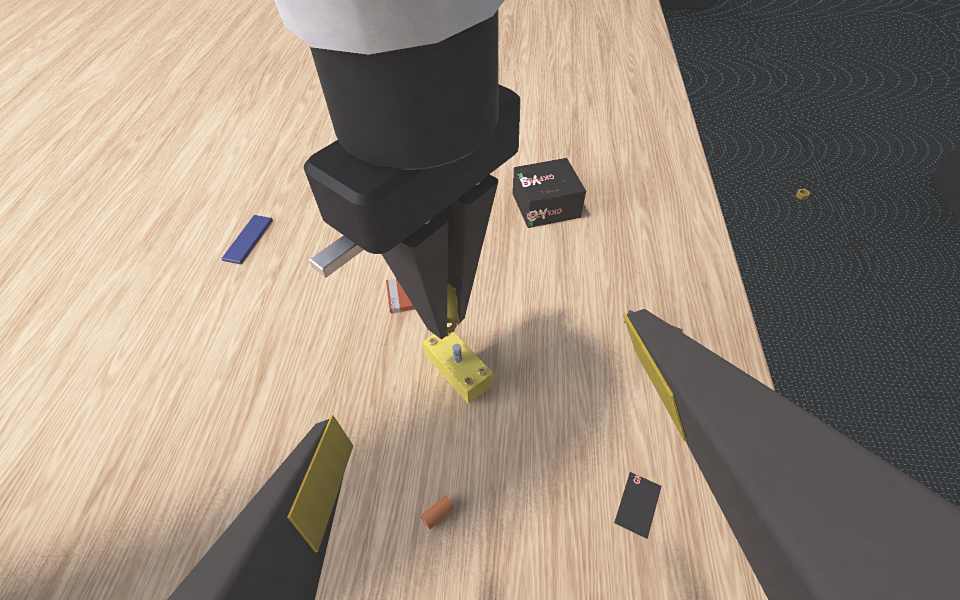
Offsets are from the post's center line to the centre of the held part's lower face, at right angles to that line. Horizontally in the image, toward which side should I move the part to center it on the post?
The right.
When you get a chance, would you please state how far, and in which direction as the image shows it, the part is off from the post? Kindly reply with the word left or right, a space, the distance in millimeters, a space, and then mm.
left 3.7 mm
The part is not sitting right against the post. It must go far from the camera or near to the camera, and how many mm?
Near to the camera, by 3.9 mm.
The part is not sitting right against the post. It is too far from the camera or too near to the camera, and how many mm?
Too far from the camera, by 3.9 mm.
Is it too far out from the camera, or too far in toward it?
Too far out from the camera, 3.9 mm.
